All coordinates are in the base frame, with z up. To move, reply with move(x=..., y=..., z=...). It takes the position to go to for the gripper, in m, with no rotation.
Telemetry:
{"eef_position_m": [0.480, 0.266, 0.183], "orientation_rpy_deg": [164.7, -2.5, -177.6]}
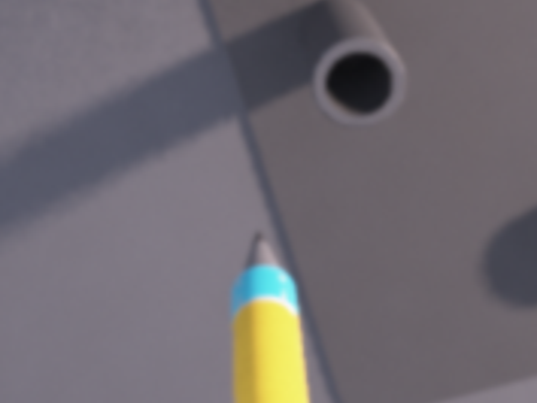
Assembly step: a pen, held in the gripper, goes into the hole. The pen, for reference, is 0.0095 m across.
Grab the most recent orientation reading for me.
[164.7, -2.5, -177.6]
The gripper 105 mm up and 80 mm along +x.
move(x=0.560, y=0.266, z=0.288)
